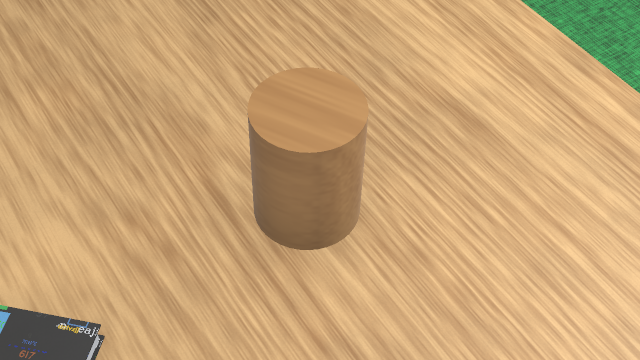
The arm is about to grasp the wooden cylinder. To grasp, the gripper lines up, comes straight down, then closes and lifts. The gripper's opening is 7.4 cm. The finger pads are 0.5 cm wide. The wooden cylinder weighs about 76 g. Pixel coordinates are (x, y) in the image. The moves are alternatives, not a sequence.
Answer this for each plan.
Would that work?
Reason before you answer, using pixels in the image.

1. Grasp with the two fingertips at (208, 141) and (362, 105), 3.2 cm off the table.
Way in: clear.
The fingers overlap it by 3.3 cm from their tips.
They only catch its edge, so the first finger pushes it aside.
Answer: No.

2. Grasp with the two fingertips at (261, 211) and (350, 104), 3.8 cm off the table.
Way in: clear.
The fingers overlap it by 2.7 cm from their tips.
Width at the pads: 4.9 cm
Once gripped, the pads press on it head-on.
Weight: about 76 g
Center of mass: (307, 160), 0.2 cm horizontally from the middle of where it's gripped
The pads can hold that.
Answer: Yes.
